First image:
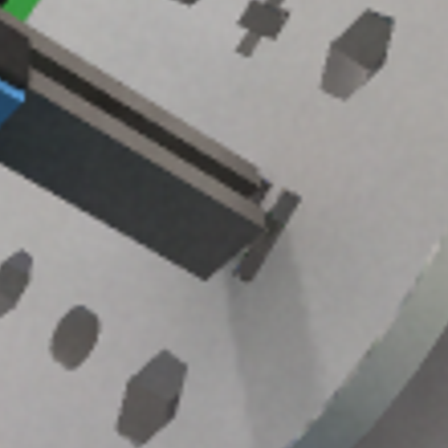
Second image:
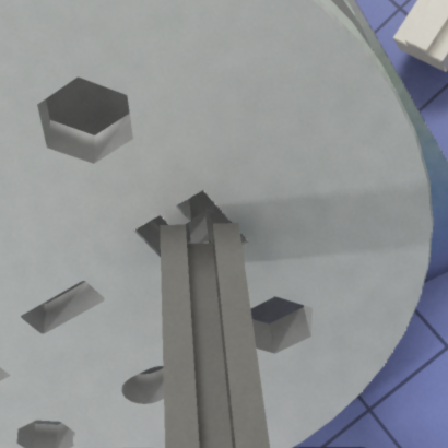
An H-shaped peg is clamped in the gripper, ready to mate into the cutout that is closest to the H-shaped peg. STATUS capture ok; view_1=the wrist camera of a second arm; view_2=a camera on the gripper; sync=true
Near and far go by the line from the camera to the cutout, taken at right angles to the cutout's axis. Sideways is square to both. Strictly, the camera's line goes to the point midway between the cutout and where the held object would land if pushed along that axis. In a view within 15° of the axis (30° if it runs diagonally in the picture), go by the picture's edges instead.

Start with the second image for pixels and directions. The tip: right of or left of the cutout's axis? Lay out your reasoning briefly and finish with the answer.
Tip at (198, 252), cutout at (191, 236)
Gap along the axis ≈ 3.1 mm
Pushed straight in, it lands at (197, 239)
Its miss has a component of 5.1 px right
Scale that way ≈ 6.75 px/mm
Offset = 5.1 / 6.75 = 0.8 mm
Answer: Right
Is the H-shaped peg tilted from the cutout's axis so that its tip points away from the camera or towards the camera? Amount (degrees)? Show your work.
If it were straight, the H-shaped peg would be seen about 42° from end-on
It's seen about 43° from end-on
Its rear end leans 43 - 42 = 1° away from the camera, so its tip points towards the camera
Answer: 1° towards
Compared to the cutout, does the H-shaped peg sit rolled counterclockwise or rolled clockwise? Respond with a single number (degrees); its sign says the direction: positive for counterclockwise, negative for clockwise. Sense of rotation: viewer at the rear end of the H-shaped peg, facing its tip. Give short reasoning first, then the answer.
Across its tip, its midline runs from (160, 254) to (237, 251)
Matched to the cutout, that would run from (167, 269) to (231, 236)
So it's rolled about 34° clockwise
Answer: -34
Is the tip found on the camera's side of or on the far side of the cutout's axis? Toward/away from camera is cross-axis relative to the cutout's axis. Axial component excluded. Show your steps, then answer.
The second image: tip at (198, 252), cutout at (191, 236)
The first image: tip at (232, 224), cutout at (253, 227)
Let g be the gap along the axis, d the offset away from the second image's camera, and s the offset to the right in the second image
s ≈ 0.8 mm
In the second image it looks 2.5 mm out along the axis: 0.66 g + 0.75 d = 2.5
In the first image it looks 1.0 mm across the axis (down is positive): 0.88 d + 0.47 s = 1.0
Solving: g = 3.0 mm, d = 0.7 mm
Answer: Far side
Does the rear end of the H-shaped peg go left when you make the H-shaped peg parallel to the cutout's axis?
No
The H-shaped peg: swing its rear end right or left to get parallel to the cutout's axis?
Right
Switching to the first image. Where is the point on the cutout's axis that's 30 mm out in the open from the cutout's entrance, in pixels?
(66, 115)
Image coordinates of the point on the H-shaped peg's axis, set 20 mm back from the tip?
(106, 149)
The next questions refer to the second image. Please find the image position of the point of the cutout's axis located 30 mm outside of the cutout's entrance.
(210, 400)
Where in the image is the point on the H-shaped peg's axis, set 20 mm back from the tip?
(207, 361)
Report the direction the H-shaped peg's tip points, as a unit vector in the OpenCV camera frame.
[-0.02, -0.66, 0.75]
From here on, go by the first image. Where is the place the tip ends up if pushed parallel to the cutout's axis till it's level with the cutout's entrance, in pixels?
(250, 235)
